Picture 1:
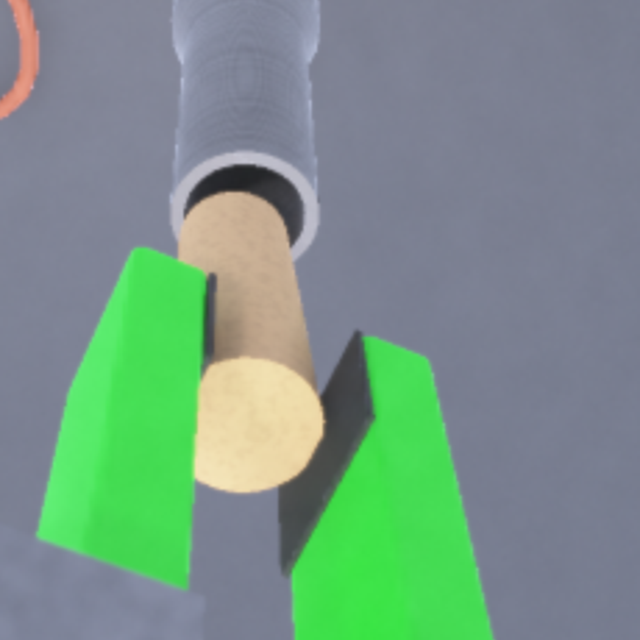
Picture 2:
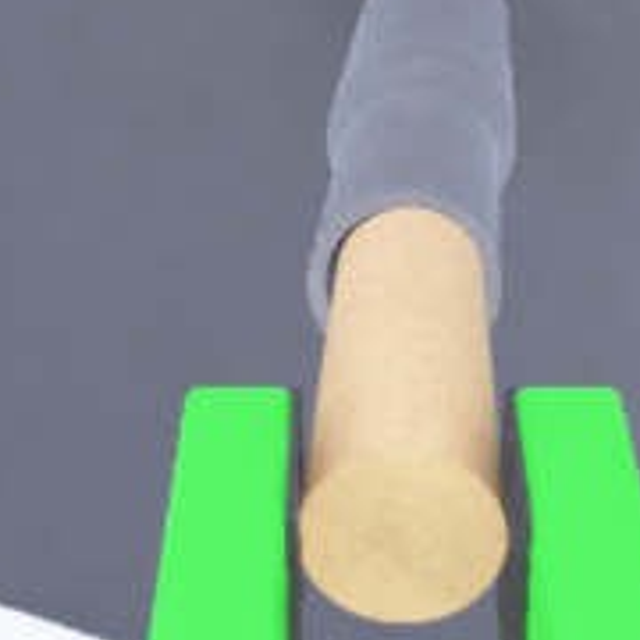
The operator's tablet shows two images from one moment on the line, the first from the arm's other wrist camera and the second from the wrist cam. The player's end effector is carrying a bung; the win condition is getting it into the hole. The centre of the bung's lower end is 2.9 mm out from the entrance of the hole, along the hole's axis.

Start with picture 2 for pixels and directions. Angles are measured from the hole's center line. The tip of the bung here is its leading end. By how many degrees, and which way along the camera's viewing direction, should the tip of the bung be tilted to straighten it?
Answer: 8° away from the camera
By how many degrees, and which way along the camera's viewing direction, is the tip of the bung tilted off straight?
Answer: 8° toward the camera
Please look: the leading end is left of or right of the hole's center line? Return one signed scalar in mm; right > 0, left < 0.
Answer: 0
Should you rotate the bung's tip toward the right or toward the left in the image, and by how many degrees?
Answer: Toward the right, 2°
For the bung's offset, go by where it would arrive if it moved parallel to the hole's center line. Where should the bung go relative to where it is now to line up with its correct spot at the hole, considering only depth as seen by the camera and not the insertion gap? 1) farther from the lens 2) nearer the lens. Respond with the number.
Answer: 1
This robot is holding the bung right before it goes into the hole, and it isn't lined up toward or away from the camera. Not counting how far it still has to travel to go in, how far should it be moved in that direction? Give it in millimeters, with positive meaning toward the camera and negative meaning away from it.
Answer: -2 mm
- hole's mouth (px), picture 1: (244, 215)
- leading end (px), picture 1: (233, 241)
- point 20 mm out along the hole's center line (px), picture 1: (244, 319)
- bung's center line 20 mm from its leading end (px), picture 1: (238, 324)
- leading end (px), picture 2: (409, 273)
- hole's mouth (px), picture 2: (404, 284)
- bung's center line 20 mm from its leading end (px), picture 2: (406, 392)
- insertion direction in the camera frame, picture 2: [0.06, -0.31, 0.95]
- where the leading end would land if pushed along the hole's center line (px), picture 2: (410, 263)
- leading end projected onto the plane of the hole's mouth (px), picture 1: (233, 227)
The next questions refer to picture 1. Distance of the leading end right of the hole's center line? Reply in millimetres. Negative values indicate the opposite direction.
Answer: -1
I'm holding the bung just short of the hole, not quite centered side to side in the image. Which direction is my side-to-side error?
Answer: Leftward.
